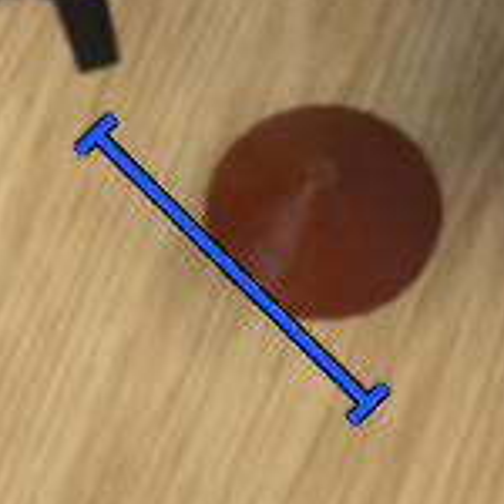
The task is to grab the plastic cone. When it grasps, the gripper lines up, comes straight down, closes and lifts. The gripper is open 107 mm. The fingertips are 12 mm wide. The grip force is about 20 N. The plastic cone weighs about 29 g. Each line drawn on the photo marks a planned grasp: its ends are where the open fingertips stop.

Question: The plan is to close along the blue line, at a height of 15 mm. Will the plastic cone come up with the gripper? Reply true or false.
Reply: false
